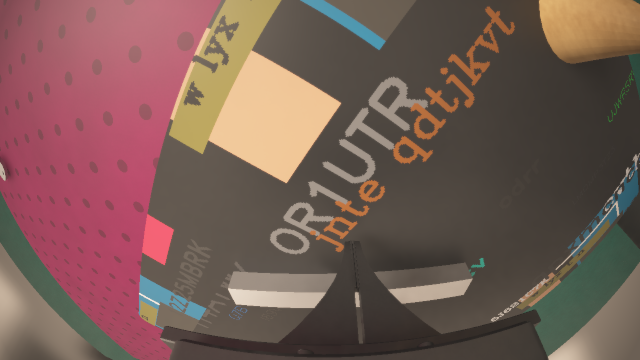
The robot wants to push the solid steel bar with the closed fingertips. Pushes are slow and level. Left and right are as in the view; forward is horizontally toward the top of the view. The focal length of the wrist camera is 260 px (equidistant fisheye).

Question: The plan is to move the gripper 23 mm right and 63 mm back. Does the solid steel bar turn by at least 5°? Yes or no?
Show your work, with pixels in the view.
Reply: The push goes from (351, 243) to (380, 311).
In the view, it goes mostly down.
The center of mass is at (353, 290).
The push's line passes right of the center of mass.
Pushing down, right of the center of mass, turns it clockwise.
Answer: Yes

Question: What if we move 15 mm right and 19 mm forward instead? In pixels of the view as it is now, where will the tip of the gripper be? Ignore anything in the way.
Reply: (391, 209)

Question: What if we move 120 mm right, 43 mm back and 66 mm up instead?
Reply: (554, 359)

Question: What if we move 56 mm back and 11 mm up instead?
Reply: (344, 323)

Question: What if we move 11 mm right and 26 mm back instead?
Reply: (368, 278)
